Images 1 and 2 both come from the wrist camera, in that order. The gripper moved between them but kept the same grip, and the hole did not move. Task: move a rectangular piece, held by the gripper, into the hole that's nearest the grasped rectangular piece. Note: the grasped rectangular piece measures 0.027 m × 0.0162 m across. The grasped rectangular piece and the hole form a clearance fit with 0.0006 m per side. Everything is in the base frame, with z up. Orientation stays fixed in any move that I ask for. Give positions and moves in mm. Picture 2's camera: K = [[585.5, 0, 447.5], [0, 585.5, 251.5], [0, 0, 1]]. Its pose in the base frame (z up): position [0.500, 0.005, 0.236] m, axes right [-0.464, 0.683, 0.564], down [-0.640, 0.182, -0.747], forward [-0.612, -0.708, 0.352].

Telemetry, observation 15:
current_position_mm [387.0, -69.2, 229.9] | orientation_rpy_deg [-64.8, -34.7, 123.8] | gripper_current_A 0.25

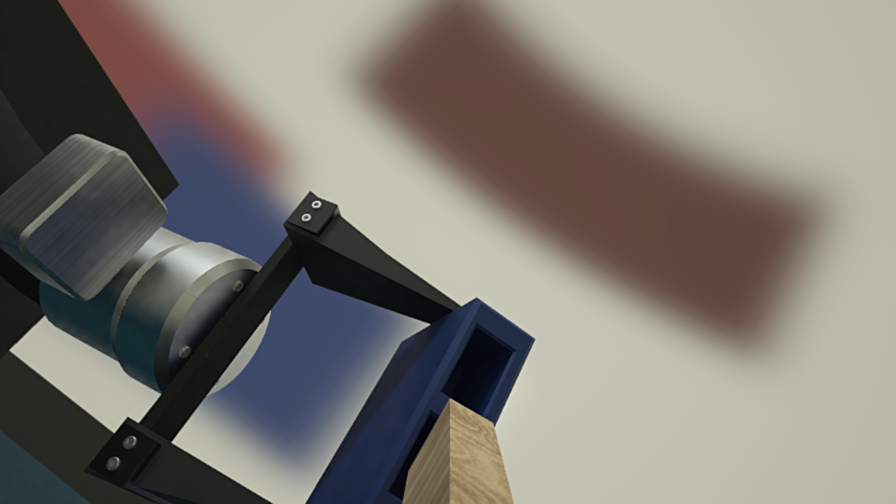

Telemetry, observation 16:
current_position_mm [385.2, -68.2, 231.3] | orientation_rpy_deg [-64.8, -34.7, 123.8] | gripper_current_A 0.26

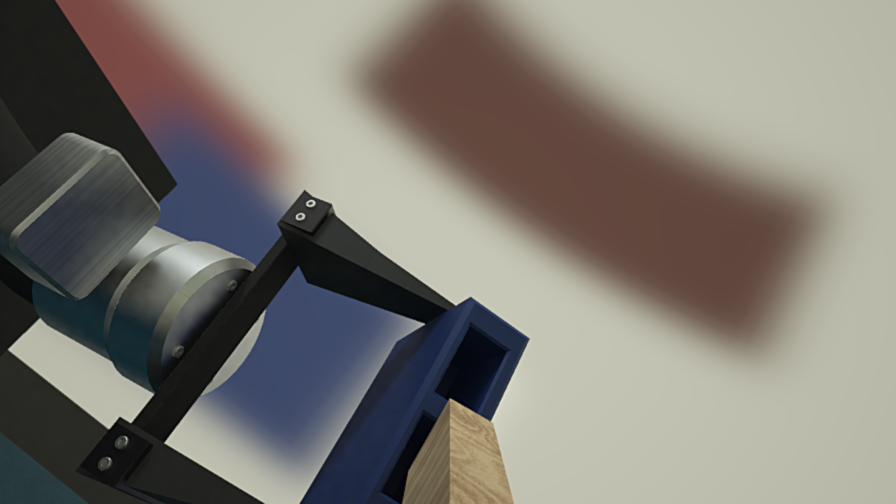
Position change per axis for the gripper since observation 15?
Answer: [-1.8, 1.0, 1.4]
